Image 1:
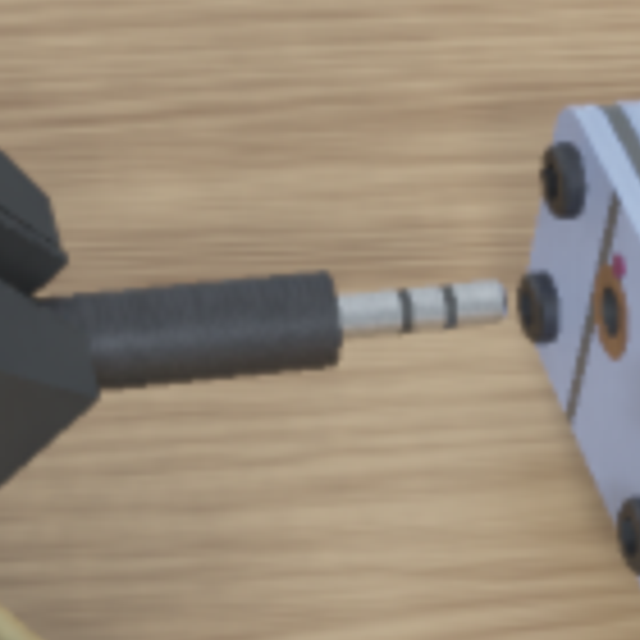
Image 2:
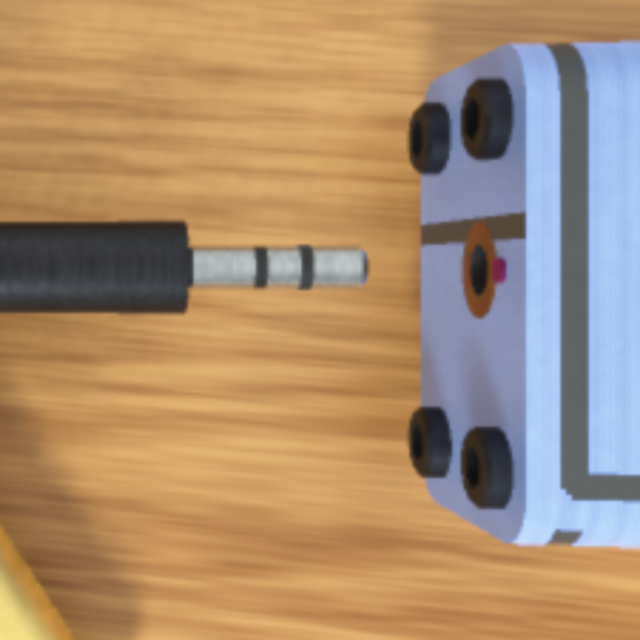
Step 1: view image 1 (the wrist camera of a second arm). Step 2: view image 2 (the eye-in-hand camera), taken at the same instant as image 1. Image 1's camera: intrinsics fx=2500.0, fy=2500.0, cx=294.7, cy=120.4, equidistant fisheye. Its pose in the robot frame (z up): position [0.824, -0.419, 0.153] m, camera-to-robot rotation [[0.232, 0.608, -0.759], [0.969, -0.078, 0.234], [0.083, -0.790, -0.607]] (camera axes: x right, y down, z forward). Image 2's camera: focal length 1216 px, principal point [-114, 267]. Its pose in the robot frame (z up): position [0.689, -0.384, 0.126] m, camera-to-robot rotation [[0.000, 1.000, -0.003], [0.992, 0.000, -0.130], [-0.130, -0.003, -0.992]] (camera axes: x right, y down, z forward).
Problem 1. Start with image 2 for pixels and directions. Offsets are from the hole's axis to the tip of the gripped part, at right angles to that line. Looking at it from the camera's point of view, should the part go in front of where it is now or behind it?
behind
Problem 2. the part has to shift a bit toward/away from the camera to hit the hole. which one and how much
away, 2.2 mm
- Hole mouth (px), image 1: [610, 312]
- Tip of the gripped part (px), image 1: [502, 301]
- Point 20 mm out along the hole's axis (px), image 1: [369, 337]
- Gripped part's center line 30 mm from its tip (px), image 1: [123, 339]
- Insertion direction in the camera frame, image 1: [0.97, -0.08, 0.23]
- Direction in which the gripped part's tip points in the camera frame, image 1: [0.97, -0.08, 0.23]
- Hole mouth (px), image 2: [479, 270]
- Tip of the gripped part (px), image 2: [364, 267]
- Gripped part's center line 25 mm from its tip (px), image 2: [47, 267]
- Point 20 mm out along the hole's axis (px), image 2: [223, 270]
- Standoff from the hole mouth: 9.4 mm
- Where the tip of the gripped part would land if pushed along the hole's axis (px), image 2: [489, 267]
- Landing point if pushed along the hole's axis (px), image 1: [614, 289]
